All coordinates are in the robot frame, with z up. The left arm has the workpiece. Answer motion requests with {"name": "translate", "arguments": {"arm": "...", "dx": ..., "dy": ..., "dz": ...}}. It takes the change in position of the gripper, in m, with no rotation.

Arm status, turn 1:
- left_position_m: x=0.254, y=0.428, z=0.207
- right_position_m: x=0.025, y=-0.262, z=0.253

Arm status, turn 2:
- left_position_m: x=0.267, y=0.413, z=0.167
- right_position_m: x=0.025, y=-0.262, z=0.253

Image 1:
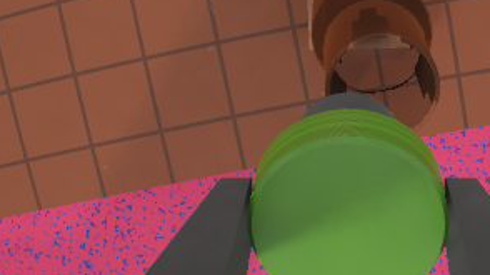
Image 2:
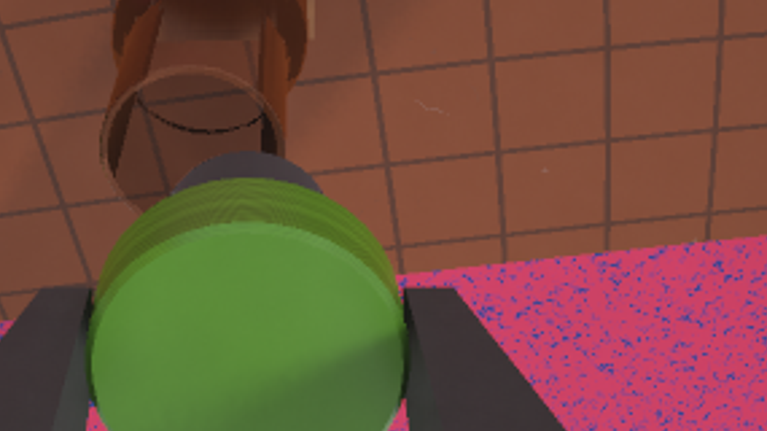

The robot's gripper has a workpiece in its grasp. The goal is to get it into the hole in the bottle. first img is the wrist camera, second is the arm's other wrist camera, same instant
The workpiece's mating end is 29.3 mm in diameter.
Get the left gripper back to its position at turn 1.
{"name": "translate", "arguments": {"arm": "left", "dx": -0.013, "dy": 0.015, "dz": 0.040}}

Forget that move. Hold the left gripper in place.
{"name": "translate", "arguments": {"arm": "left", "dx": 0.000, "dy": 0.000, "dz": 0.000}}
